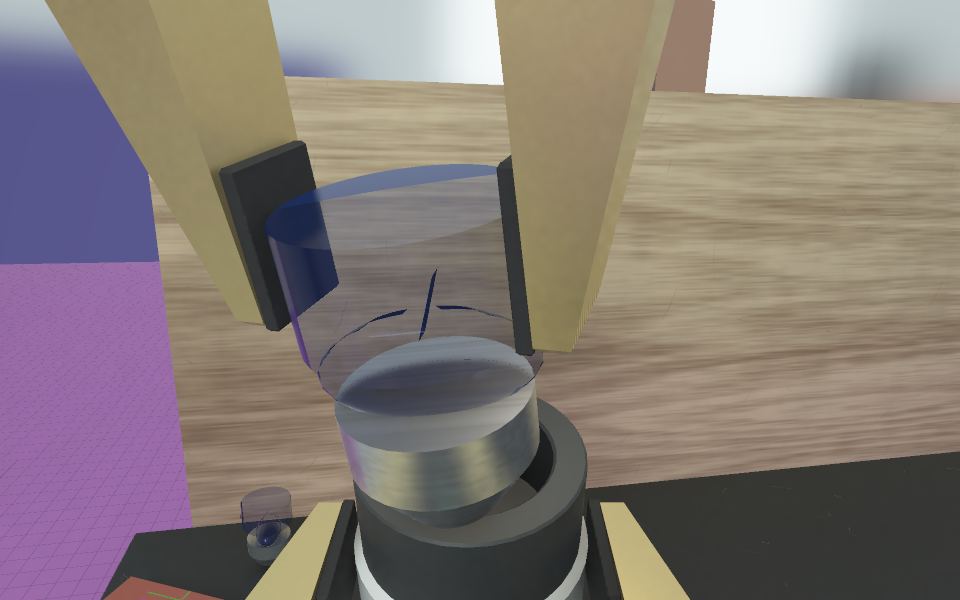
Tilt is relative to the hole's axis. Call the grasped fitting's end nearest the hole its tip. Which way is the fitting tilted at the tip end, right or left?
Right
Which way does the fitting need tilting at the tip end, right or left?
Left
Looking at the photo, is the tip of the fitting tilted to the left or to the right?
To the right.
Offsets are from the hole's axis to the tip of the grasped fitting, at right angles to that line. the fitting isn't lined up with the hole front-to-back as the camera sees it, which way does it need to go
back, away from the camera
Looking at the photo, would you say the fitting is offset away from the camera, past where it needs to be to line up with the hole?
No
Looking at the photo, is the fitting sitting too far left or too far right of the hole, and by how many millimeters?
Too far left, 2.9 mm
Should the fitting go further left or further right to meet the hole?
right
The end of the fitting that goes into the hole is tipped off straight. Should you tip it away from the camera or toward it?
away
